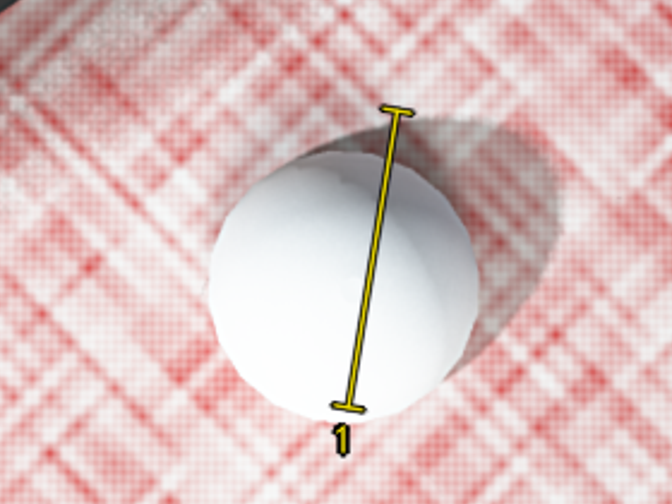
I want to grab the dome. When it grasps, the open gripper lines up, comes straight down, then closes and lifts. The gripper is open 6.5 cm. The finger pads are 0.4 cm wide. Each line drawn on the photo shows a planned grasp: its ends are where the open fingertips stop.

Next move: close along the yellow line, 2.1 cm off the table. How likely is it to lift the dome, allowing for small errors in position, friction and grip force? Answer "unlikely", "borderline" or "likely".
unlikely
